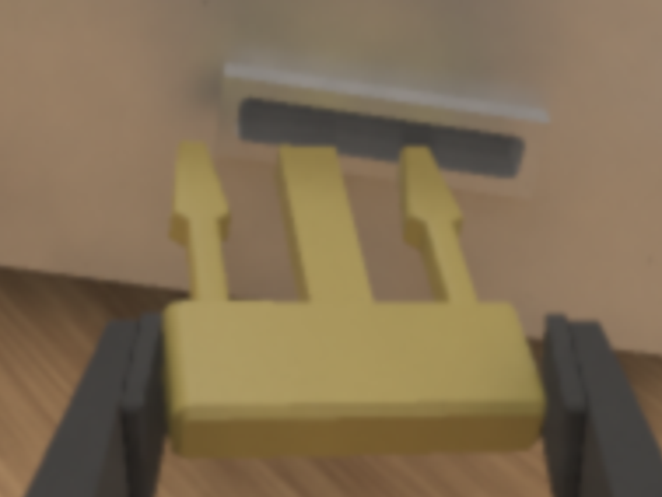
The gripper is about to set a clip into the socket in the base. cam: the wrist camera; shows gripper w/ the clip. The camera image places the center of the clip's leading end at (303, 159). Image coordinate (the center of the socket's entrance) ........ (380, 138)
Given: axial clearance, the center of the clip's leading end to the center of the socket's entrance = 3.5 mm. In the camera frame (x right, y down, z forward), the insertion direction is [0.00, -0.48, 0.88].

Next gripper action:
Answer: Tilt the clip's back end 10 degrees left and 13 degrees closer to the camera, pivoting on its leading end. Move the clip 9.3 mm right and 1.3 mm closer to the camera. Then slide it straight in.
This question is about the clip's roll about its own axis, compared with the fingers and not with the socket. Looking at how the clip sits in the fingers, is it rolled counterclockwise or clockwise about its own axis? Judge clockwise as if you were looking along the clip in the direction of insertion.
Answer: Clockwise
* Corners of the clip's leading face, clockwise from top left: (178, 140), (429, 147), (422, 177), (174, 172)
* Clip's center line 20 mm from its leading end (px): (328, 271)
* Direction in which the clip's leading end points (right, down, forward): [-0.16, -0.65, 0.74]
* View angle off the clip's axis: 39 degrees
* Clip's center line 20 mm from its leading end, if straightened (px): (298, 240)
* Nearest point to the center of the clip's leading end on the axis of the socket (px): (381, 151)
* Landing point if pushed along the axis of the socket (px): (304, 147)
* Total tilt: 16 degrees
